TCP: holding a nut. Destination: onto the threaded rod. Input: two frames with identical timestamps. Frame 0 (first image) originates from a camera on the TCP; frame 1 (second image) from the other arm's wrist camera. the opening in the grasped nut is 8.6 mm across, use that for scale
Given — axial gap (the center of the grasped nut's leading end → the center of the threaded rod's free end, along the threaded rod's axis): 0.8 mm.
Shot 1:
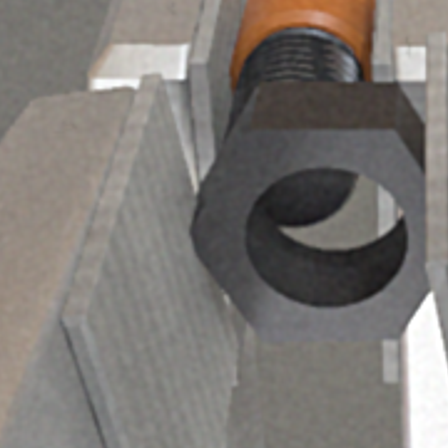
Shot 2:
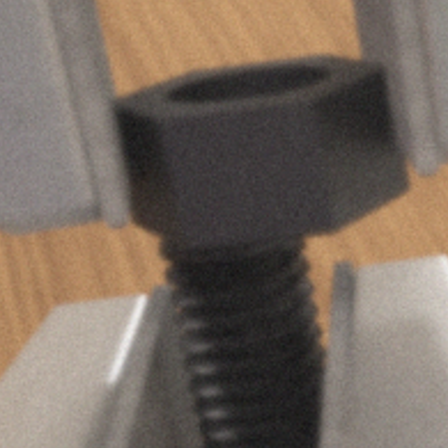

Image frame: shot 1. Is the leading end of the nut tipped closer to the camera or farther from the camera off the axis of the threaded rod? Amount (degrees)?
0°
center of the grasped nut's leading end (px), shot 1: (333, 183)
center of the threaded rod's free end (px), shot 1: (289, 171)
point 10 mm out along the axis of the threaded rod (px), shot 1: (275, 255)
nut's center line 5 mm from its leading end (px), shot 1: (328, 223)
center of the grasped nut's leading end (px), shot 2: (272, 211)
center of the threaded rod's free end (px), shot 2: (229, 229)
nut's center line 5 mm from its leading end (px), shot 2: (255, 118)
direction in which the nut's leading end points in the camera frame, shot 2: [0.11, 0.91, 0.41]
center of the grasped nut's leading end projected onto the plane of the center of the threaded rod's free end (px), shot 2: (275, 225)
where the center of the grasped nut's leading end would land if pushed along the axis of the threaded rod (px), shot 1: (334, 177)
